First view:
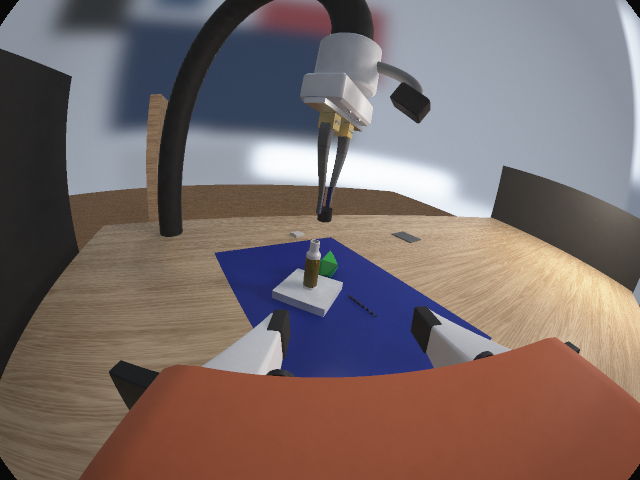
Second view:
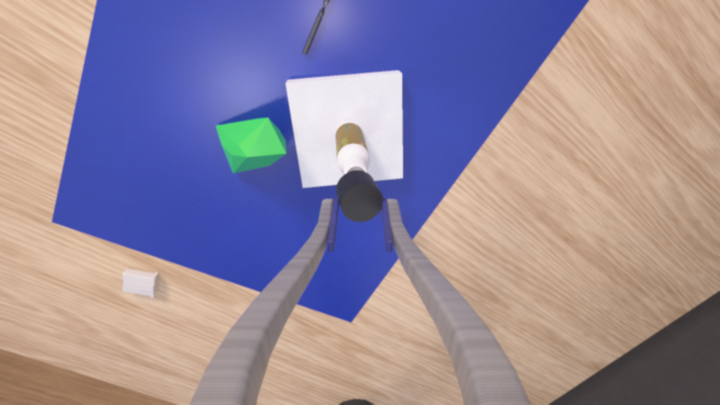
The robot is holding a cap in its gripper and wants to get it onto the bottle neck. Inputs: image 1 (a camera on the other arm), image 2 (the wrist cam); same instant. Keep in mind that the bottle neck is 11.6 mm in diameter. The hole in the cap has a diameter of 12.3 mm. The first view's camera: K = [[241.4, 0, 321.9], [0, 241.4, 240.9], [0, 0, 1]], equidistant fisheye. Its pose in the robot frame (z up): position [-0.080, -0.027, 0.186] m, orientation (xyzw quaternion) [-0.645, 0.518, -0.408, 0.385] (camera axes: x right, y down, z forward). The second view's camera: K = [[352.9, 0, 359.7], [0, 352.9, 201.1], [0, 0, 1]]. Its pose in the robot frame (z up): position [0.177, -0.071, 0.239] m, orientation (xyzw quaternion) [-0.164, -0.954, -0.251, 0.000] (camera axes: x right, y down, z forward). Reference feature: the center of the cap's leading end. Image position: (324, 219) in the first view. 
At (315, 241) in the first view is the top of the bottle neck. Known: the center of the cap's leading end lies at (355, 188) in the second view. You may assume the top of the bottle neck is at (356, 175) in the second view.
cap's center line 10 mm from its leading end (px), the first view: (325, 211)
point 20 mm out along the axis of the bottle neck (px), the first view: (317, 225)
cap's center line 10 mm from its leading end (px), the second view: (360, 199)
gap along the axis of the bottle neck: 2.9 cm
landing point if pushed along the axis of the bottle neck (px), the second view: (351, 162)
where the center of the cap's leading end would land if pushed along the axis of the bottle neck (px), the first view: (321, 242)

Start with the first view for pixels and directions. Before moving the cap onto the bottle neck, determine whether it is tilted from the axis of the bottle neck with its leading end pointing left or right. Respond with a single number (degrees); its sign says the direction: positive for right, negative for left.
3

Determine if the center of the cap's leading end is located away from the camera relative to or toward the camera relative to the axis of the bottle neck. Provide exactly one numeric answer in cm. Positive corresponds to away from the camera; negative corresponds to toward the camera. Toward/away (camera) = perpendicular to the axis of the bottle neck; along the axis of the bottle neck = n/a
-0.1

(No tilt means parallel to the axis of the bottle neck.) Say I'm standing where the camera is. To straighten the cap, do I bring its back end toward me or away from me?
Away

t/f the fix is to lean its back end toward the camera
false
